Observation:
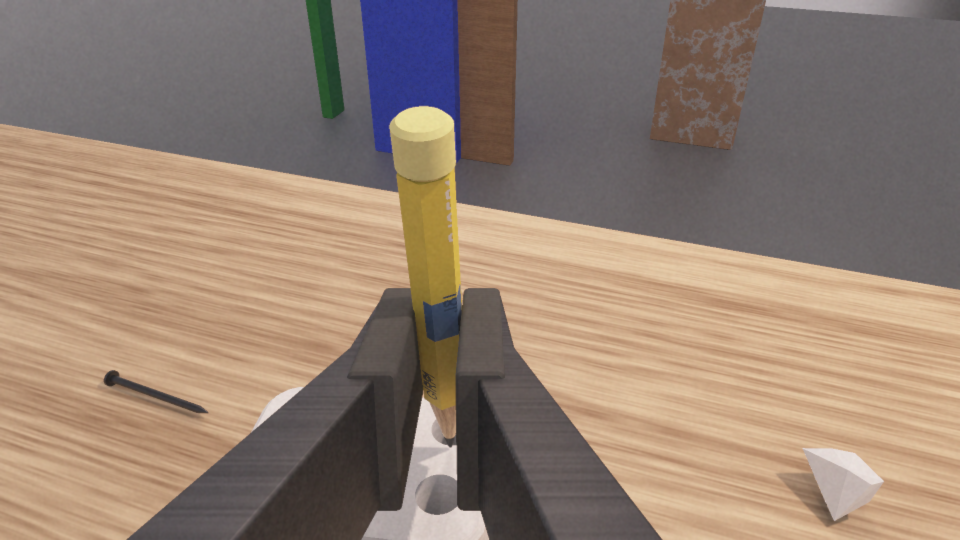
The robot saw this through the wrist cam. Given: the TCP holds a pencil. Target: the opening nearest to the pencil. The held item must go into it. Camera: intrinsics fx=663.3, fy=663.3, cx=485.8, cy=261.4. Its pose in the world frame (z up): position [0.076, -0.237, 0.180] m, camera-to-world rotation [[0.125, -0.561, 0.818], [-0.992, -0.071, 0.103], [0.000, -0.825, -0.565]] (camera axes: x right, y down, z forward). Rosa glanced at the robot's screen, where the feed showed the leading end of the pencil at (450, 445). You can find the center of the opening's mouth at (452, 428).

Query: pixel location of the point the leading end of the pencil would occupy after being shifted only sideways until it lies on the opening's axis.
(452, 425)
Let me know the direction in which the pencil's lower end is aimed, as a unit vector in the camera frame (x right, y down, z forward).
[0.01, 0.75, 0.66]
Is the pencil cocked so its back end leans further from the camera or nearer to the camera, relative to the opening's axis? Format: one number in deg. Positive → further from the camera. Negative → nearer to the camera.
-7
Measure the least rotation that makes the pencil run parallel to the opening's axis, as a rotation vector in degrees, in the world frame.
[0, 7, 0]
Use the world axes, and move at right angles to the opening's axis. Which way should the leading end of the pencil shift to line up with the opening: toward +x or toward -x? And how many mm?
7 mm +x
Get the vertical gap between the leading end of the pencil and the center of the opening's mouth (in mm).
1
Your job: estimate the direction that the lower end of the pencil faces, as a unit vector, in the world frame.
[0.12, 0.00, -0.99]
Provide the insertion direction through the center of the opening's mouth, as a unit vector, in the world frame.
[0.00, 0.00, -1.00]
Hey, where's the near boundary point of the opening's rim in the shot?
(453, 445)
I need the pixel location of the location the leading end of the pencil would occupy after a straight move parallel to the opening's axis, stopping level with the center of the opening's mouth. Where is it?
(450, 449)
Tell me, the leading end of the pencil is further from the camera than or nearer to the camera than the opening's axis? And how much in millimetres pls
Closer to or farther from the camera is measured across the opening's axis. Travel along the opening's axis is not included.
7 mm nearer
